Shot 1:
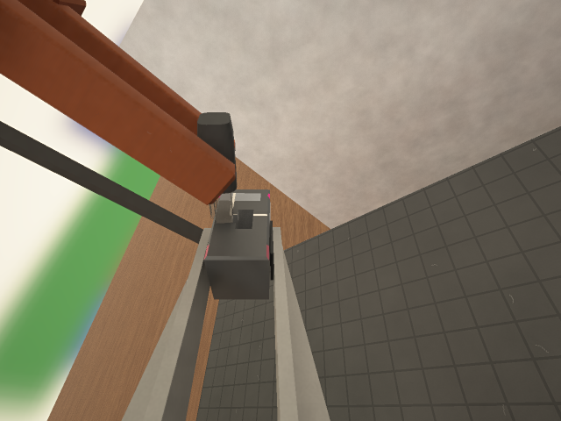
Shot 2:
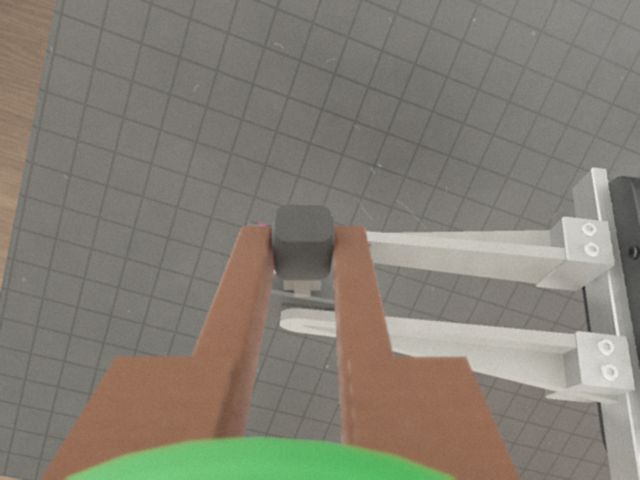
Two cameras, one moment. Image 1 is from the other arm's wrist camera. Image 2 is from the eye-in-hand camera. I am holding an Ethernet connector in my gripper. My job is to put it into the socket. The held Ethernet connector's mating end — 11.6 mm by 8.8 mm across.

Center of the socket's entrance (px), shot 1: [244, 218]
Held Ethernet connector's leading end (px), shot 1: [225, 215]
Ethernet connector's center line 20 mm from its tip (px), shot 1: [220, 172]
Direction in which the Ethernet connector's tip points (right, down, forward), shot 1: [-0.02, 0.82, 0.57]
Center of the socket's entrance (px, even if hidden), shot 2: [307, 259]
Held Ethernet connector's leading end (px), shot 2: [302, 280]
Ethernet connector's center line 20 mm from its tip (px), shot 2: [302, 255]
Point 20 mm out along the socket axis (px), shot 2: [316, 233]
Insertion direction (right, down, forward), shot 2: [-0.16, 0.41, 0.90]
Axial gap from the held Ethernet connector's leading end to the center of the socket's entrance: 0.0014 m
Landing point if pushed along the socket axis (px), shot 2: [301, 282]
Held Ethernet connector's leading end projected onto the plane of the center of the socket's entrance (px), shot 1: [225, 217]

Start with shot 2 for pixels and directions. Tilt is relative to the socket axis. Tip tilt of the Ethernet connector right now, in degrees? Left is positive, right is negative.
-7°

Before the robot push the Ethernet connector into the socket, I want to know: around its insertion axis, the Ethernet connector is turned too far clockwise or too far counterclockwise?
Too far counterclockwise

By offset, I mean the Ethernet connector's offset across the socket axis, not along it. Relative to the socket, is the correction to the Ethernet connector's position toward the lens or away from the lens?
Away from the lens

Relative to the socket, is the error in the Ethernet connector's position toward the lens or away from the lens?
Toward the lens
